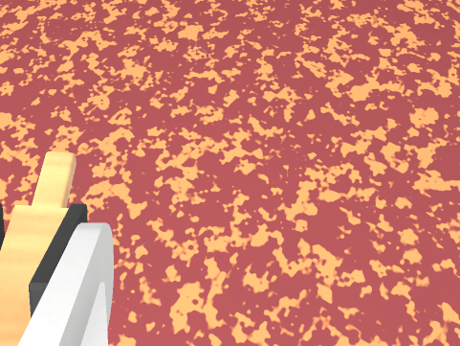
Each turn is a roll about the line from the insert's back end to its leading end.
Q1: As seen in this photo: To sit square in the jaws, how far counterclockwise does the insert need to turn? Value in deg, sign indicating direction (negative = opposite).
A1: 6
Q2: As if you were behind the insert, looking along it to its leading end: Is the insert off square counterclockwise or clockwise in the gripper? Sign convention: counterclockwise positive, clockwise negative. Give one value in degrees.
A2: -6
